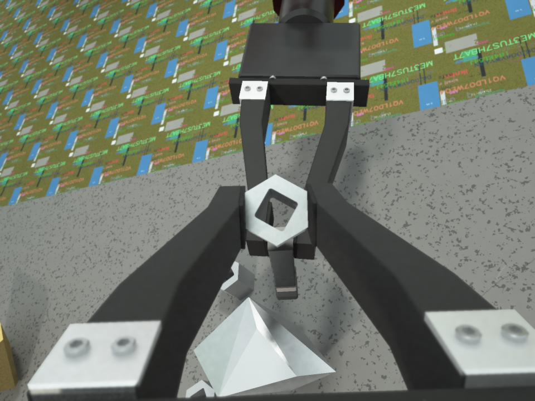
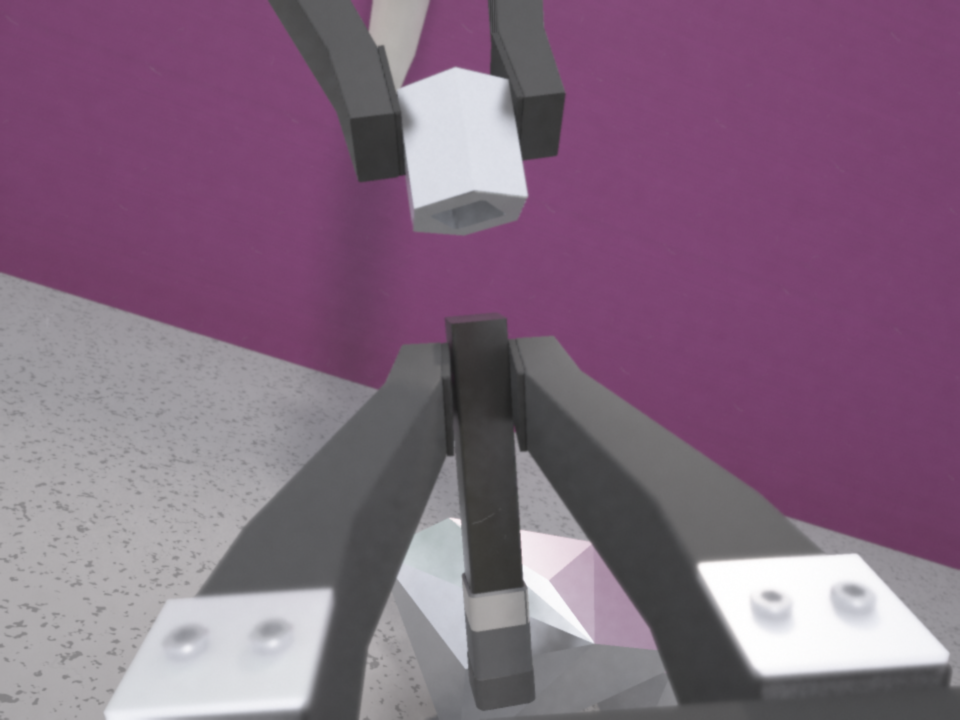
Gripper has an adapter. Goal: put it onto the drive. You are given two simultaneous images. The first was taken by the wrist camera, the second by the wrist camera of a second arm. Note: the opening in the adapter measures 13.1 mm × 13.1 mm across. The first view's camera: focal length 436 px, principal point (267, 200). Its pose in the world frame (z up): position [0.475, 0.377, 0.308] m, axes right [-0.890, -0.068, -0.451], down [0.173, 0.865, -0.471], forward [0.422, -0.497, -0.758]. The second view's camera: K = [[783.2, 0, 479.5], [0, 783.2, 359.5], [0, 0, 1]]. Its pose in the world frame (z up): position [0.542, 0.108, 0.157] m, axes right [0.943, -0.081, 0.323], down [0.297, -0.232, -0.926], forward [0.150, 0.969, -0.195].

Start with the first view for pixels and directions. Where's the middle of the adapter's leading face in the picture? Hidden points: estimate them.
(277, 216)
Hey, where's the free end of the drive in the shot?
(279, 238)
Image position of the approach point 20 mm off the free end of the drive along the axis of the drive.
(277, 222)
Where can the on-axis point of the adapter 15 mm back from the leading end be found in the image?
(276, 212)
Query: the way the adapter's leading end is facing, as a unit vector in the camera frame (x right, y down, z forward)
[0.04, 0.13, 0.99]
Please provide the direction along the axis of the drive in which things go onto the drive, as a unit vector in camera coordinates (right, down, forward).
[0.08, 0.45, 0.89]
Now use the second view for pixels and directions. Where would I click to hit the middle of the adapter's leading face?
(468, 215)
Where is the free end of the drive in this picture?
(474, 317)
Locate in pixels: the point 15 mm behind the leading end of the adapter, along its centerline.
(459, 151)
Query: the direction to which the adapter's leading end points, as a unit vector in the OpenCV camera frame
[0.15, 0.98, -0.15]
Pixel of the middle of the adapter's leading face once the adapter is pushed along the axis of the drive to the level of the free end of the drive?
(476, 318)
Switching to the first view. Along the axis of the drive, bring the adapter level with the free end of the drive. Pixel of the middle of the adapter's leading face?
(279, 235)
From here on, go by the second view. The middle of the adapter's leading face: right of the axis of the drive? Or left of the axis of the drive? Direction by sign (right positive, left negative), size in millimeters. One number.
0.3
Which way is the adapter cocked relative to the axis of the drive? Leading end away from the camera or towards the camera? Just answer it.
towards
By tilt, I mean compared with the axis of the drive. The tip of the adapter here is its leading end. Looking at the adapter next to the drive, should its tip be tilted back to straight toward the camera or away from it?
Its tip should be tilted back away from the camera.
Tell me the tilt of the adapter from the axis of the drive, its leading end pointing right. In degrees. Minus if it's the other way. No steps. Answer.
4.5
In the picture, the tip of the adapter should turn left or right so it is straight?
left
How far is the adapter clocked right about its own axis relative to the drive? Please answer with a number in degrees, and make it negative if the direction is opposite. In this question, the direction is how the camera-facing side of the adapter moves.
-32.0
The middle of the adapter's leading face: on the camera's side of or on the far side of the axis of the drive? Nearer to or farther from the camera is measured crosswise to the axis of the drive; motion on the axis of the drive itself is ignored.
camera's side
